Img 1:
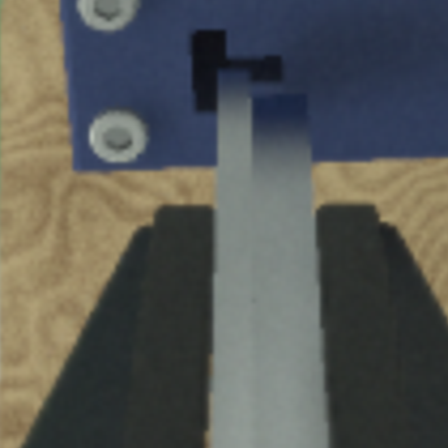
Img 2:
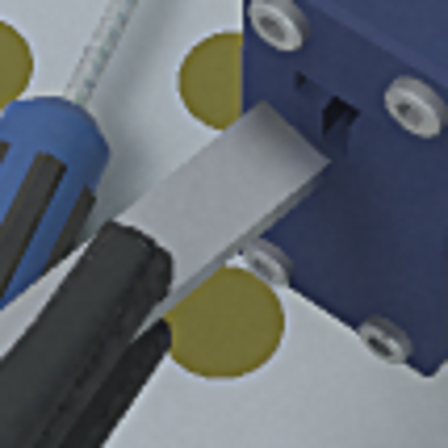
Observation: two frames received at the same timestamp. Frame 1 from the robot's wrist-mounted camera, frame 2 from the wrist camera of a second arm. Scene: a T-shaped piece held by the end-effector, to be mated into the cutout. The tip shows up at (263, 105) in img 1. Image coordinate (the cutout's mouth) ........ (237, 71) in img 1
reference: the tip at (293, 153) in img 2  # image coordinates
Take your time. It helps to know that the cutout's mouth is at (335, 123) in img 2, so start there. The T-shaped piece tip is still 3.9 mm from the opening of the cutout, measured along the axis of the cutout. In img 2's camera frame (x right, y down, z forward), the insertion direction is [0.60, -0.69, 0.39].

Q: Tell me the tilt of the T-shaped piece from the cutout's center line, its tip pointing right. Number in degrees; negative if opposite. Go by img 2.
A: 10
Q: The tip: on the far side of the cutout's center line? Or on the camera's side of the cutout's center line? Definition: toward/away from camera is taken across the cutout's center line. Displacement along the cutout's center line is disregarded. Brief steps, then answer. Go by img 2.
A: Img 2: tip at (293, 153), cutout at (335, 123)
Img 1: tip at (263, 105), cutout at (237, 71)
Let g be the gap along the axis, d the offset away from img 2's camera, and s the offset to the right in img 2
s ≈ -1.2 mm
In img 2 it looks 4.9 mm out along the axis: 0.9 g + 0.43 d = 4.9
In img 1 it looks 2.8 mm across the axis (right is positive): 0.97 d + 0.23 s = 2.8
Solving: g = 3.9 mm, d = 3.2 mm
So: Far side
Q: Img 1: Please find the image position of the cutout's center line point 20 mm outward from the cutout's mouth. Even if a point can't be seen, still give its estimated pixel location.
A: (235, 166)
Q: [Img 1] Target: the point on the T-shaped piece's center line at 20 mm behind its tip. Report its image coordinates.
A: (266, 238)
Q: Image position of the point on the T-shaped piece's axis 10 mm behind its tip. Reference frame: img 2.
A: (219, 214)
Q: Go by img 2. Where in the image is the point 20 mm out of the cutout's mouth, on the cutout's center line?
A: (212, 270)
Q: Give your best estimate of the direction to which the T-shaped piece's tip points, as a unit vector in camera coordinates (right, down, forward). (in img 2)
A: [0.74, -0.59, 0.33]
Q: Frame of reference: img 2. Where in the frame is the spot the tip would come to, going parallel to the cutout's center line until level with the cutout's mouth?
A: (317, 125)
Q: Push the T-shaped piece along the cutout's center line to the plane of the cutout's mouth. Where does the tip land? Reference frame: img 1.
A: (262, 87)
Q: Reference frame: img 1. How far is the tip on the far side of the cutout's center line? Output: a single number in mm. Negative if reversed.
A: 2.0
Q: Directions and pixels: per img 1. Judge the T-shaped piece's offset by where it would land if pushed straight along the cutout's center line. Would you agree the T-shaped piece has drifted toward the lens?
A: No
